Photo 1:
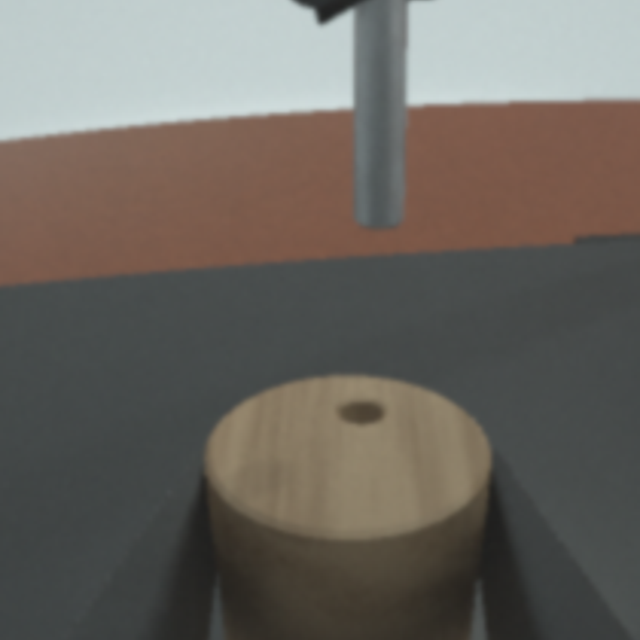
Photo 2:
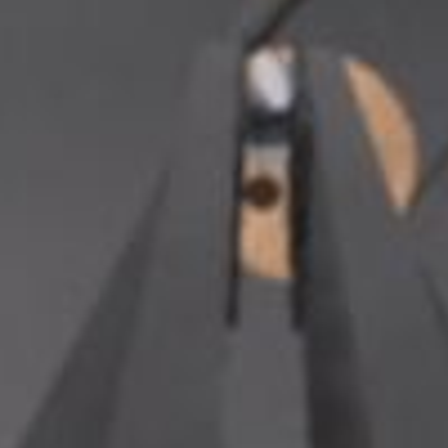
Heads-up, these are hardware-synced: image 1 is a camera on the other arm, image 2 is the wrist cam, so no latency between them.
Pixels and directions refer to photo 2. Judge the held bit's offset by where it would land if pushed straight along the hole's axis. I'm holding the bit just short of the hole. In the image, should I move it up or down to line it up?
down

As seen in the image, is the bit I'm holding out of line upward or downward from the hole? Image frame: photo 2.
upward
